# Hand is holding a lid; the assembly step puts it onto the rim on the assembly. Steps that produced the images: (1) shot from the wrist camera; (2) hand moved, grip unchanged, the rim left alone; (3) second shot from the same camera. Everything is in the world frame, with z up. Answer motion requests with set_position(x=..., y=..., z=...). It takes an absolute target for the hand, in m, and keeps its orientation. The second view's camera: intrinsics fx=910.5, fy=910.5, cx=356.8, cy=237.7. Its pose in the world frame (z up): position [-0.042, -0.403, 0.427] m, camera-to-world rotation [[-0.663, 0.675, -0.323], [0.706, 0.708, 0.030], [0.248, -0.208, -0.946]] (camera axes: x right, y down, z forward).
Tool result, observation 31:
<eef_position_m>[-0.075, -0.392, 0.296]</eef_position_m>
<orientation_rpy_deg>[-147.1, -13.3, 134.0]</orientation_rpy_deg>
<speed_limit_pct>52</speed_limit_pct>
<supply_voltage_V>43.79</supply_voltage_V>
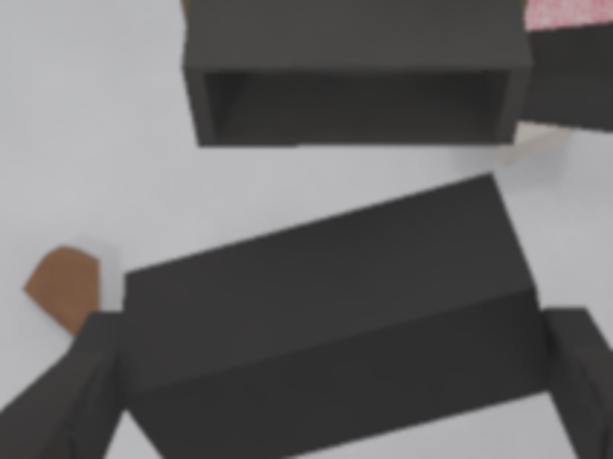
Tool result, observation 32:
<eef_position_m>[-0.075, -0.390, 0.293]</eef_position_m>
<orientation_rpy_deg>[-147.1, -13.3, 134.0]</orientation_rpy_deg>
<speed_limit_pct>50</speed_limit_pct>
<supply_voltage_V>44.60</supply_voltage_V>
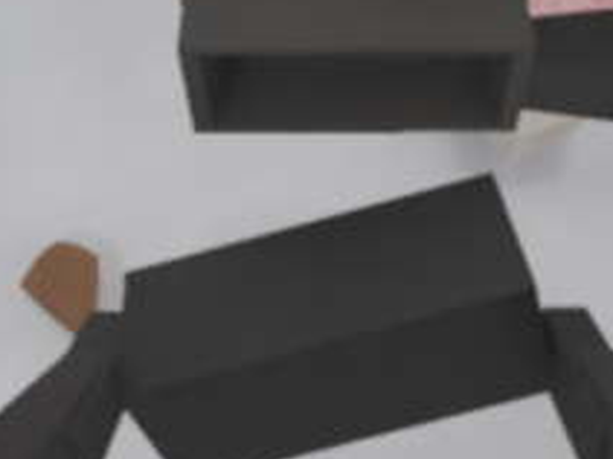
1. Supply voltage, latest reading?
44.60 V
